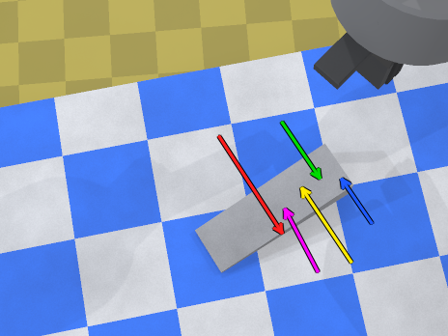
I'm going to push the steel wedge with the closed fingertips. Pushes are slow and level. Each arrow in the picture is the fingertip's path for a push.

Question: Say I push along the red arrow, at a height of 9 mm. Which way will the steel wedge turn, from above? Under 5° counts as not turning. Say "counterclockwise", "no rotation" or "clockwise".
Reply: counterclockwise
